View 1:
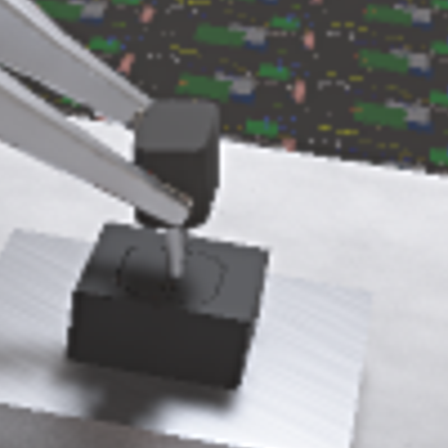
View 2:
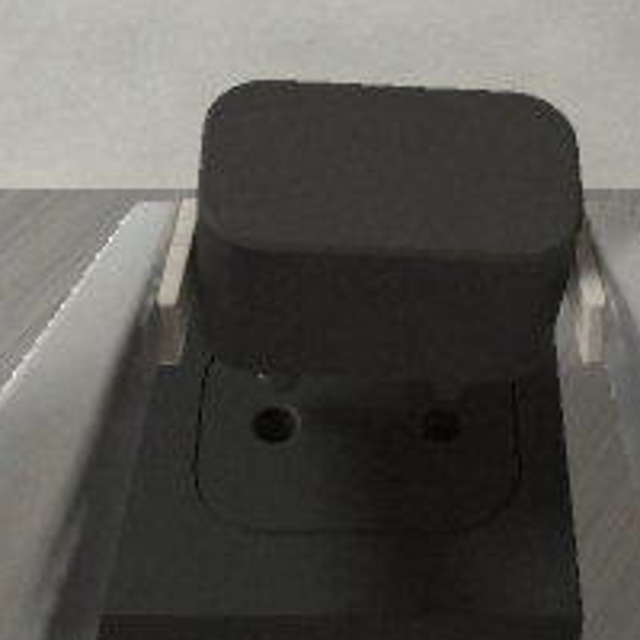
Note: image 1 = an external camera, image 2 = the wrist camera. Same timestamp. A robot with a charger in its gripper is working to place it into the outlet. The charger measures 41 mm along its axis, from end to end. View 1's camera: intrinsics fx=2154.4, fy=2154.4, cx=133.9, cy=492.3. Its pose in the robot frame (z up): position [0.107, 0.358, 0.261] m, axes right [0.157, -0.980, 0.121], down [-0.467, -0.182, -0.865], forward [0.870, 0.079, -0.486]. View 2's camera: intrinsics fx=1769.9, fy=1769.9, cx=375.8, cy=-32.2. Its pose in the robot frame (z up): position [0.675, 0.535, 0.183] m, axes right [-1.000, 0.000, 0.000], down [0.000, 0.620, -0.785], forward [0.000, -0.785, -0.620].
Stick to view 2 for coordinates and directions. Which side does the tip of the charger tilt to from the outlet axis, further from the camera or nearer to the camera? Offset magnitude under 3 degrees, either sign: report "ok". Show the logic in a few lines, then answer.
If it were straight, the charger would be seen about 39° from end-on
It's seen about 30° from end-on
Its back end leans 39 - 30 = 9° nearer to the camera, so its tip points further from the camera
Final answer: Further
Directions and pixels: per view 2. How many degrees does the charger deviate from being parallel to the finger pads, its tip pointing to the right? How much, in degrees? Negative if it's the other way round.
-4
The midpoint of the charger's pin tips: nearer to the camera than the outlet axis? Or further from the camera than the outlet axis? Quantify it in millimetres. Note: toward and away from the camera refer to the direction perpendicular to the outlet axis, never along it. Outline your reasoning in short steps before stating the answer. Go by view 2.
View 2: tip at [363, 382], outlet at [357, 423]
View 1: tip at [179, 259], outlet at [171, 273]
Let g be the gap along the axis, d the offset away from view 2's camera, and s the offset to the right in view 2
s ≈ 0.7 mm
In view 2 it looks 4.5 mm out along the axis: 0.61 g + 0.8 d = 4.5
In view 1 it looks 4.2 mm out along the axis: 0.92 g - 0.03 d - 0.39 s = 4.2
Solving: g = 4.9 mm, d = 1.9 mm
Final answer: Further, 1.9 mm
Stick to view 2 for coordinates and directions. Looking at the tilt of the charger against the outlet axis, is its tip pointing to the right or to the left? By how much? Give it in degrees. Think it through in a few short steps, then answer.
Tip at [363, 382]
30 mm back along its center line: [383, 230]
If it were straight, that would be at [362, 197]
The difference has a component of 20.4 px to the right
At about 9.74 px/mm, that's 20.4 / 9.74 = 2.1 mm
Its back end leans asin(2.1 / 30) = 4° that way, so its tip points to the left
Final answer: Left, 4 degrees
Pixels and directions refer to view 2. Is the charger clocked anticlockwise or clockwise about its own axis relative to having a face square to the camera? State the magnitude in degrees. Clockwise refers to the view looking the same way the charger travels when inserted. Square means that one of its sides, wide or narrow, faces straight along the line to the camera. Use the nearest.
Anticlockwise, 6 degrees
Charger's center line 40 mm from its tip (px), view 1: [176, 129]
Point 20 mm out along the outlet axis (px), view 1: [180, 208]
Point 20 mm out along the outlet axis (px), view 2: [356, 307]
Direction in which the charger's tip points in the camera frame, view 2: [-0.07, 0.68, 0.73]
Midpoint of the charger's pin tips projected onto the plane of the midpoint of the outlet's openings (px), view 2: [363, 409]
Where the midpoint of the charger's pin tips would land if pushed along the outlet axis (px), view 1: [177, 275]
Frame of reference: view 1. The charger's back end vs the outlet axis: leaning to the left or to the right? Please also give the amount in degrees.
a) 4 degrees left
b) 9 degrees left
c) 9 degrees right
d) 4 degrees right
b
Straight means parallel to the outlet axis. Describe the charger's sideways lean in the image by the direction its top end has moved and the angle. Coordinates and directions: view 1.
Left, 9°
